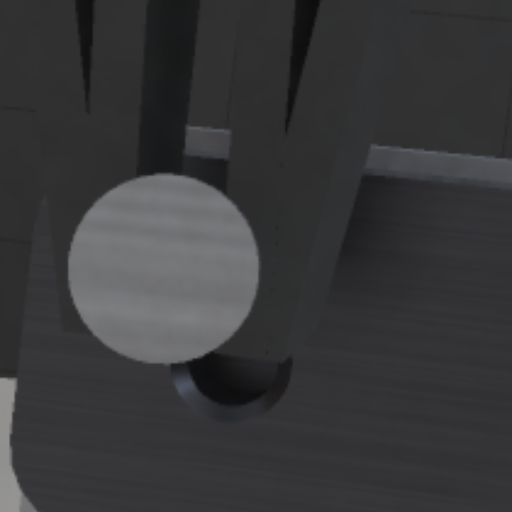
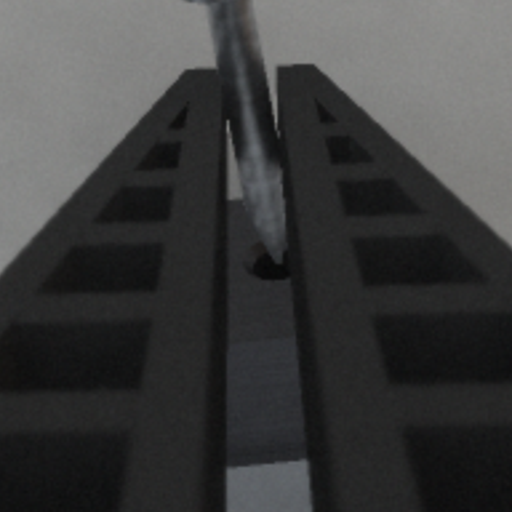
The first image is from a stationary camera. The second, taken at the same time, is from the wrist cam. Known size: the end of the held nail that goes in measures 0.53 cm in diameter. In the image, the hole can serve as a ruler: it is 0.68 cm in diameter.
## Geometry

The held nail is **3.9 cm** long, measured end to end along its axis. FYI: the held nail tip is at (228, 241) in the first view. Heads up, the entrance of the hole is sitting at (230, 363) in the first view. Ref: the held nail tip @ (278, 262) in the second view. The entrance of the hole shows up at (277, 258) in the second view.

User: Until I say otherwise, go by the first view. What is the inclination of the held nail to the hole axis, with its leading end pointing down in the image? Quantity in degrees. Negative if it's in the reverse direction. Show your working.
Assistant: Leading end at (228, 241)
30 mm back along its center line: (179, 262)
If it were straight, that would be at (172, 260)
The difference has a component of 1.4 px down in the image
At about 15.51 px/mm, that's 1.4 / 15.51 = 0.1 mm
Its rear end leans asin(0.1 / 30) = 0° that way
=> 0

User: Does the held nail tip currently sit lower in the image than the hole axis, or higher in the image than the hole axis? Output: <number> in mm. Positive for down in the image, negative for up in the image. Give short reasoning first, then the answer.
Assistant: Leading end at (228, 241), hole at (230, 363)
Gap along the axis ≈ 6.5 mm
Pushed straight in, it lands at (239, 238)
Its miss has a component of 124.8 px up in the image
Scale that way ≈ 13.12 px/mm
Offset = 124.8 / 13.12 = 9.5 mm
=> -9.5
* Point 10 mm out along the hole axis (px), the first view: (214, 373)
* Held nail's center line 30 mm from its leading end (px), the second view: (236, 43)
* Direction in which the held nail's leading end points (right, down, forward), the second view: [0.19, 0.90, 0.39]
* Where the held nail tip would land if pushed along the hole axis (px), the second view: (285, 305)

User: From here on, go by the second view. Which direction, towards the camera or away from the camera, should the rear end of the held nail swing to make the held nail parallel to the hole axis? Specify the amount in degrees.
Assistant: 0°
